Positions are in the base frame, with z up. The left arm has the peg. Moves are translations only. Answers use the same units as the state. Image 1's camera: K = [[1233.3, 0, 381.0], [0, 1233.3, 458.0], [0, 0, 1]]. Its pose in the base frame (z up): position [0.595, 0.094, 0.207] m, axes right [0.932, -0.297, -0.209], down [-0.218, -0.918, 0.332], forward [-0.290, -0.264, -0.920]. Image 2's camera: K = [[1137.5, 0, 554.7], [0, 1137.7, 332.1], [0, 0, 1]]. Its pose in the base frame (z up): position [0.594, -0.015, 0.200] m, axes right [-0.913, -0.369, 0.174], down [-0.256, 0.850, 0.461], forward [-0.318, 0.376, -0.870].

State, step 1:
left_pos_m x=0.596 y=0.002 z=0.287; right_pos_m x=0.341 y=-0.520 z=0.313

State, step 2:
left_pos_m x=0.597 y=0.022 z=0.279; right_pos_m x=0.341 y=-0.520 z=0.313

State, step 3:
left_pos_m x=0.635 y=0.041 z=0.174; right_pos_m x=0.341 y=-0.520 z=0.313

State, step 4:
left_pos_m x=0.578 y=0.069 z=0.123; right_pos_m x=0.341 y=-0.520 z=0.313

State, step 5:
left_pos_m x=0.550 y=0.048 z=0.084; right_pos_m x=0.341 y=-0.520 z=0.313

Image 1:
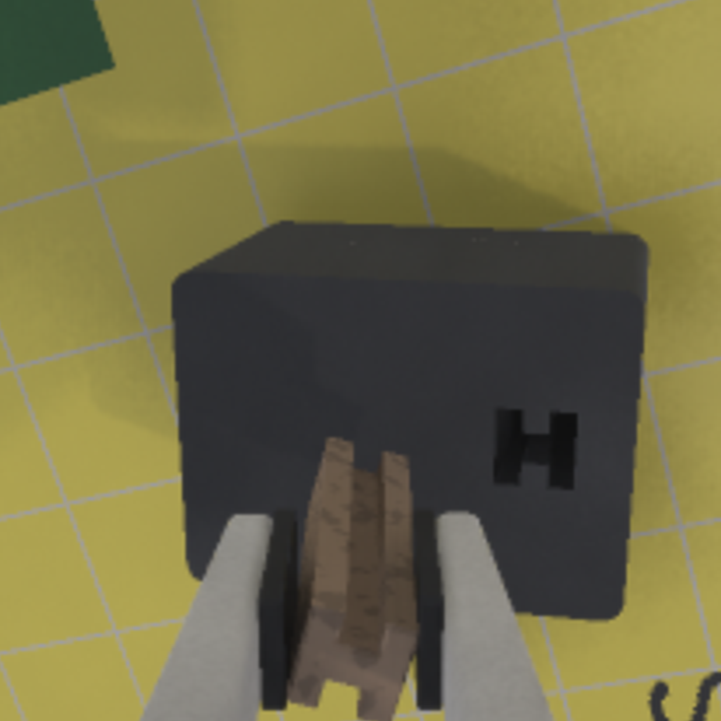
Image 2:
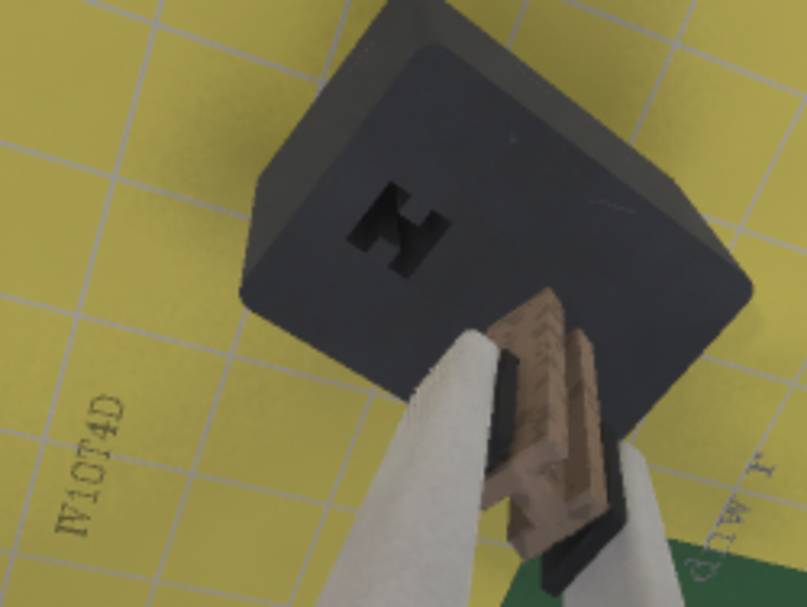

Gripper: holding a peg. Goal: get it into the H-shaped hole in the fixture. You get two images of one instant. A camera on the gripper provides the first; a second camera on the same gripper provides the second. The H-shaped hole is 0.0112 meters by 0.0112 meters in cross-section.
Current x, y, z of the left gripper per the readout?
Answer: x=0.550 y=0.048 z=0.084
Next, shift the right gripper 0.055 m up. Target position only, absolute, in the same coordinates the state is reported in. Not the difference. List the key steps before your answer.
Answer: Now at x=0.341 y=-0.520 z=0.313
Move by x=0.000 y=0.000 z=0.055
x: 0.341 + 0.000 = 0.341
y: -0.520 + 0.000 = -0.520
z: 0.313 + 0.055 = 0.368
So: x=0.341 y=-0.520 z=0.368
